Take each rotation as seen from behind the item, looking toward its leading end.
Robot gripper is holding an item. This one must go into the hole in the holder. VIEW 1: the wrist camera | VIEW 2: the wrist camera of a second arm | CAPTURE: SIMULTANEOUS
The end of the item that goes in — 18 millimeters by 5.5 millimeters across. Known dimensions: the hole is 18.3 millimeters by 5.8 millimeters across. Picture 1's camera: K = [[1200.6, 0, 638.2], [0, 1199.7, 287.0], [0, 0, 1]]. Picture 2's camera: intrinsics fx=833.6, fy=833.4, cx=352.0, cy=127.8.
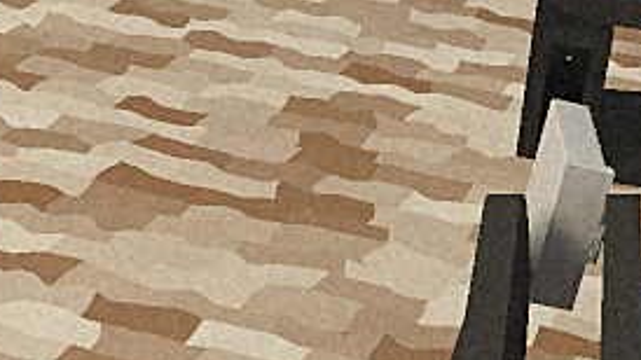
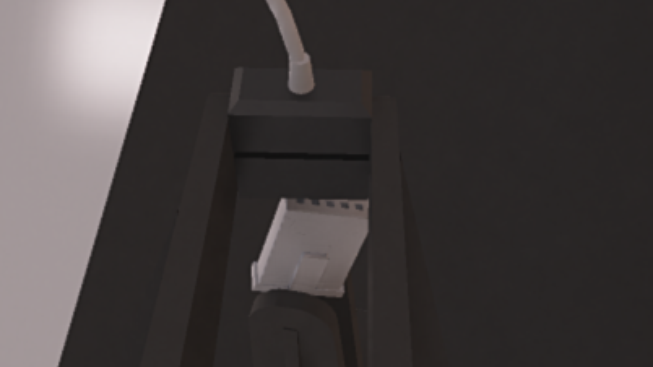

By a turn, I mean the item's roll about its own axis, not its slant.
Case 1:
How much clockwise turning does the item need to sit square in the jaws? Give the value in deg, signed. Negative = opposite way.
-17

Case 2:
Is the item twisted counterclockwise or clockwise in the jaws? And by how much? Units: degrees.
Clockwise, 17°
